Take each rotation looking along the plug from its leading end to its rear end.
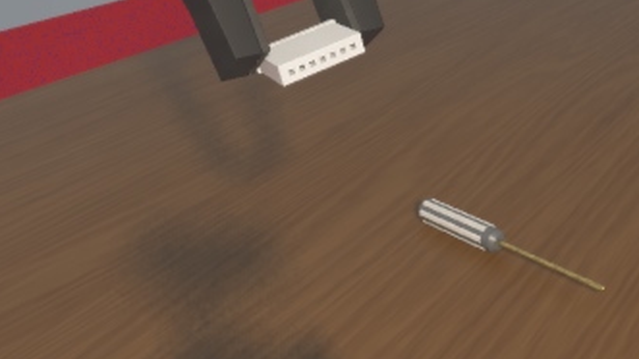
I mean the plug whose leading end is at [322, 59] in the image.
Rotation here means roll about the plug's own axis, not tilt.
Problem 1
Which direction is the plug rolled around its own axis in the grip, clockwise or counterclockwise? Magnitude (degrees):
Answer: counterclockwise, 11.5°

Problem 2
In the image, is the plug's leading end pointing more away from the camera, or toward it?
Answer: toward

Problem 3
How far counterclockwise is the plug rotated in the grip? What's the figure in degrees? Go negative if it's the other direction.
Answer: +11.5
